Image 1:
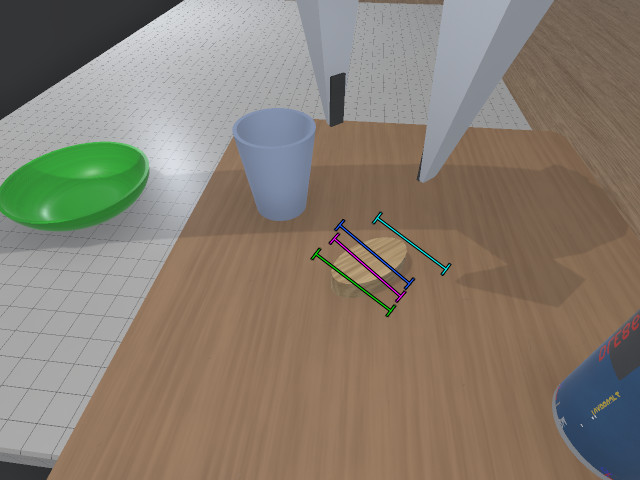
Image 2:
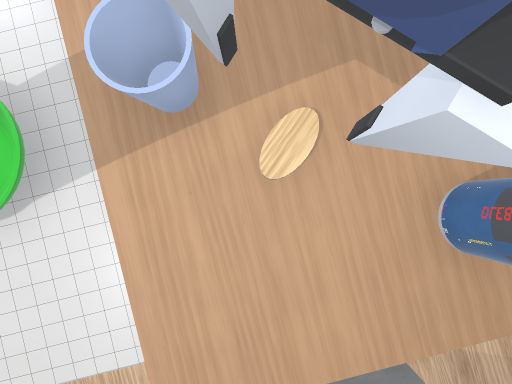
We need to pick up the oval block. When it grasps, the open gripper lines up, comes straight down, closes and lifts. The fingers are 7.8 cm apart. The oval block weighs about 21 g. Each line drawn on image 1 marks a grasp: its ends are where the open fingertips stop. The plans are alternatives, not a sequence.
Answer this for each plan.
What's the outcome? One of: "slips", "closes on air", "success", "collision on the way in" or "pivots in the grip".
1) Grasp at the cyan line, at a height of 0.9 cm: closes on air
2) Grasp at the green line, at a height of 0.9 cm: success
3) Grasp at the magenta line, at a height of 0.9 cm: success
